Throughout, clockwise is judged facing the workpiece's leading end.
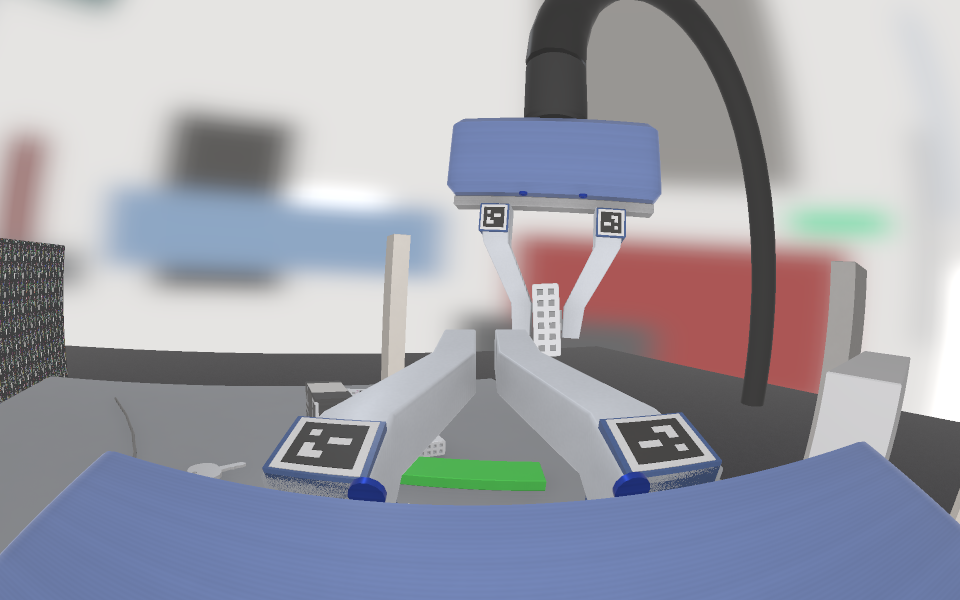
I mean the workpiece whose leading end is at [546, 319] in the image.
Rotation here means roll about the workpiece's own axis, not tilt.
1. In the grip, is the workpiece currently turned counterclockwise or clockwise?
Counterclockwise
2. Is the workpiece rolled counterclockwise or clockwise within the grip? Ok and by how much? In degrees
Counterclockwise, 6°
